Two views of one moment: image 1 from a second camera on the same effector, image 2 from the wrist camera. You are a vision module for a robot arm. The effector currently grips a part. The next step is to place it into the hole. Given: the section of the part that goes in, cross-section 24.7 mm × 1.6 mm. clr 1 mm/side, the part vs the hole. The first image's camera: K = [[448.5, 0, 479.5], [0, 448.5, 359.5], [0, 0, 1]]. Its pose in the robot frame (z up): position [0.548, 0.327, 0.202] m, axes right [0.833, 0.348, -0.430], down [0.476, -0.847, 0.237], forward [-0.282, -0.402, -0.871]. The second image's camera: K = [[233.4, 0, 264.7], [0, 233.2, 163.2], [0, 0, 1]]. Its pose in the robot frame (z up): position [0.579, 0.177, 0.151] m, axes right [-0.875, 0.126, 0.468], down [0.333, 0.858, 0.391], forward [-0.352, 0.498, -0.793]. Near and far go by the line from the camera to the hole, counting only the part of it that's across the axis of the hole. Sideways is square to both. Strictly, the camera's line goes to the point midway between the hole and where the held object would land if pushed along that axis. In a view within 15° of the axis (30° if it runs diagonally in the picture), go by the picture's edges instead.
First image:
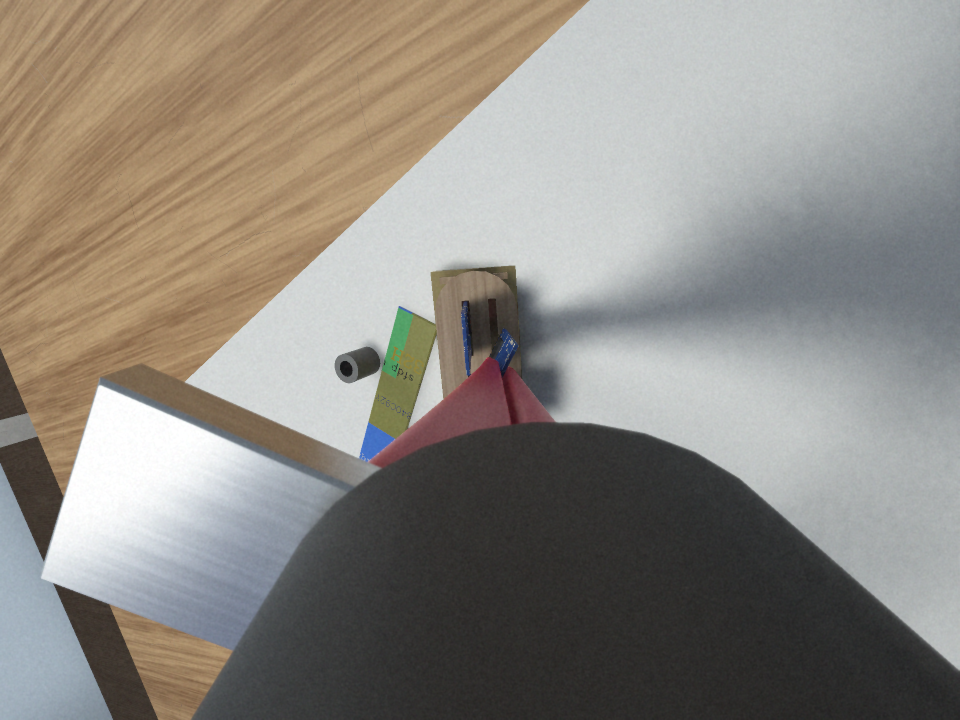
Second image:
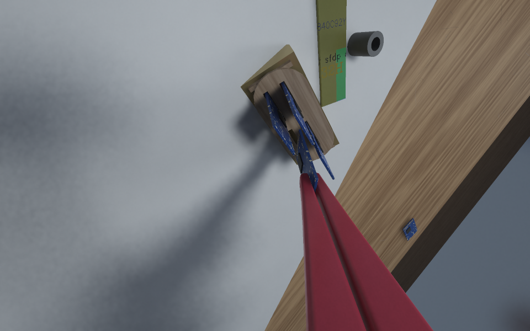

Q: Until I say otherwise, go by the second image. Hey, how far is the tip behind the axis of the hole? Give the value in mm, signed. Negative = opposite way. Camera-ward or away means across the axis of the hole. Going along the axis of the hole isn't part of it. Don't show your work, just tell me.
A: -9.8

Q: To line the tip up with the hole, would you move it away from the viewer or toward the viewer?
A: Away

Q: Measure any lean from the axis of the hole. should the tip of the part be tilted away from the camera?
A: yes

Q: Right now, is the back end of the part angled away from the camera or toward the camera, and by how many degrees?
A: Away from the camera, 2.2 degrees

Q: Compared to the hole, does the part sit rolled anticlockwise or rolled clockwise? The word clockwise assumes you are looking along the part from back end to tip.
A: Clockwise

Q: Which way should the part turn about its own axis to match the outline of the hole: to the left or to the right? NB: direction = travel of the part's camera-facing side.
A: Left

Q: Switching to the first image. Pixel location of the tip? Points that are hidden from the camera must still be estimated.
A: (492, 353)

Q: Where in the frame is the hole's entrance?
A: (493, 326)

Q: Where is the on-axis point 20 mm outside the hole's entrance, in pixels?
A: (495, 333)

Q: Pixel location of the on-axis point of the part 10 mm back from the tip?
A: (493, 357)

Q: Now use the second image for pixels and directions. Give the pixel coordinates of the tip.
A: (298, 143)

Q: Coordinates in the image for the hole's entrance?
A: (297, 141)

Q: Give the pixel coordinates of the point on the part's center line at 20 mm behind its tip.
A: (304, 162)

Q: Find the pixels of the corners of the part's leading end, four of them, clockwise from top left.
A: (298, 129), (300, 129), (297, 156), (295, 156)

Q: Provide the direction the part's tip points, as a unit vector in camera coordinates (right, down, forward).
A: [-0.10, -0.69, 0.72]

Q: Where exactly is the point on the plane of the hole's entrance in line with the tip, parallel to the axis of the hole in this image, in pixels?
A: (294, 132)

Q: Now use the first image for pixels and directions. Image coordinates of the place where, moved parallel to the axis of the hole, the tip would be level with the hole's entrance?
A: (491, 347)
